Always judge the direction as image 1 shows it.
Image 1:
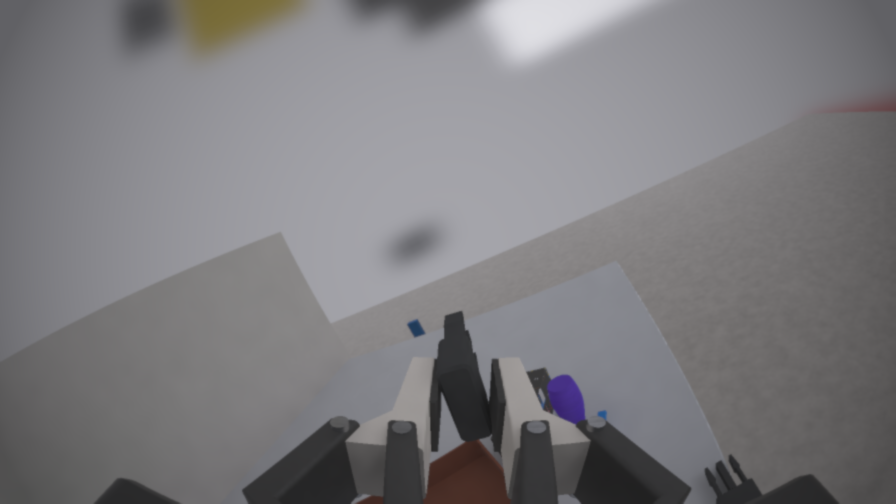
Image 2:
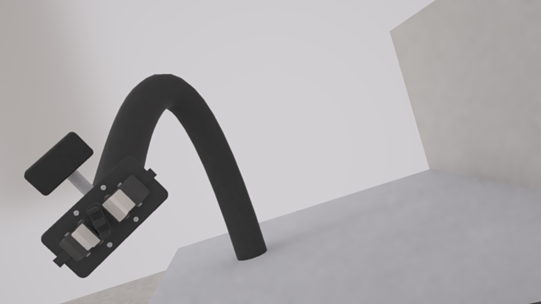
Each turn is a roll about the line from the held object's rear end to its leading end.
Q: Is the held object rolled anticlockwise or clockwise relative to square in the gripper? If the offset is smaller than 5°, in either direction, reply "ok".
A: Anticlockwise
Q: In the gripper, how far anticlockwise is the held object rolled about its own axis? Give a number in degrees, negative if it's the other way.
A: 17
